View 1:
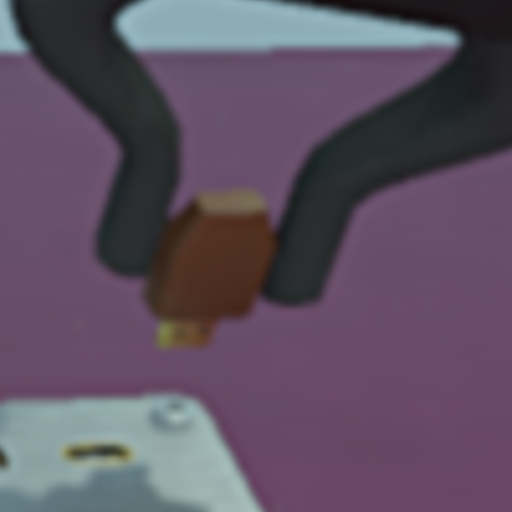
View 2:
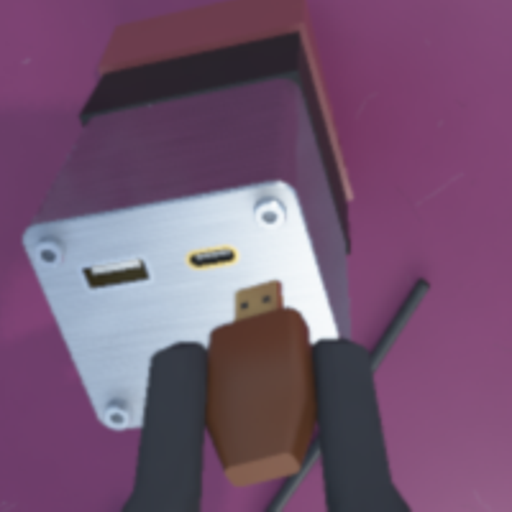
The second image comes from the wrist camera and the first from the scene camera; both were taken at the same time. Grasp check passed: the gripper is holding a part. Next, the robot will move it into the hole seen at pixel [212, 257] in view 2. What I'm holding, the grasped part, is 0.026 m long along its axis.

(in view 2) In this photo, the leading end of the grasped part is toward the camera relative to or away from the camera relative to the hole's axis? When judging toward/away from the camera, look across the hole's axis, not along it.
Toward
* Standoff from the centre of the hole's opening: 14.6 mm
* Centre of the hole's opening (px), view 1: (97, 453)

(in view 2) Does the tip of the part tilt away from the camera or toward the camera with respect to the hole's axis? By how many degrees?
6° toward
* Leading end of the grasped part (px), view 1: (182, 343)
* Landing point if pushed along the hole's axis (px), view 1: (166, 428)

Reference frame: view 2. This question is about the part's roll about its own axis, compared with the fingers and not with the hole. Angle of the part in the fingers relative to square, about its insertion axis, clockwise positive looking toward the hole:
-20°

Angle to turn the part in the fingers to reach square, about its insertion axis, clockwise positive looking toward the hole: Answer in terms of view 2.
+20°
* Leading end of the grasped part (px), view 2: (258, 288)
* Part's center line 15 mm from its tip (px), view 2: (260, 384)
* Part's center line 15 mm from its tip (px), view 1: (210, 261)

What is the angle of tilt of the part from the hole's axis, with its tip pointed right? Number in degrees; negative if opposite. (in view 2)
-6

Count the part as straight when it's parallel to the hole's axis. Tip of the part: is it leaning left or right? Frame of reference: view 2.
Left.
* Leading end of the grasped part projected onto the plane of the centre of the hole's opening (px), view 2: (264, 223)
